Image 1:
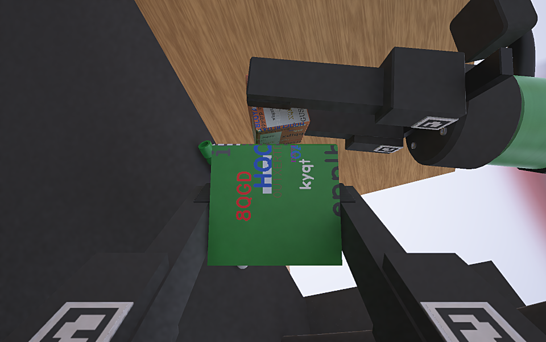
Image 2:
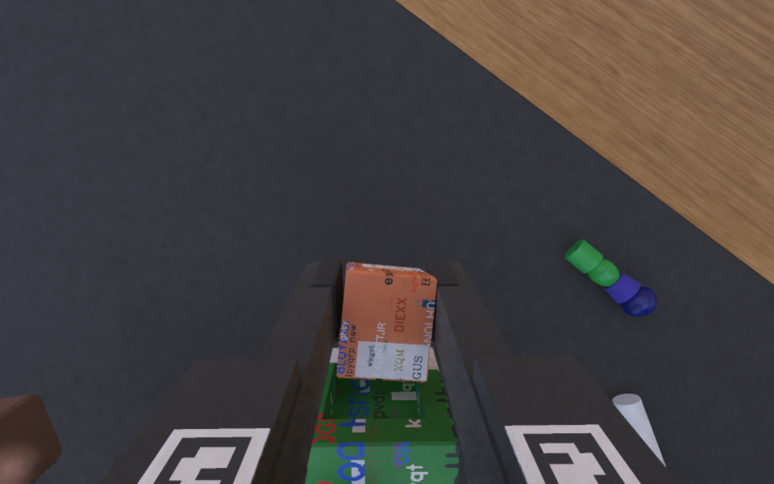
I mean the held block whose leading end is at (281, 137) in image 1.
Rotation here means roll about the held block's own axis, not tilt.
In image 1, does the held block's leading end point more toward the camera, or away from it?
toward

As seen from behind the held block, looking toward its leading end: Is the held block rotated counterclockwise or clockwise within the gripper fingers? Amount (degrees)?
counterclockwise, 5°

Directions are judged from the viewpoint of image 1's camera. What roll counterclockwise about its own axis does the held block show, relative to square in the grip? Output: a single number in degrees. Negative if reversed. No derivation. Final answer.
-5

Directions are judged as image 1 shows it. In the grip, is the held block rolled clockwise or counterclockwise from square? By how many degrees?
clockwise, 5°
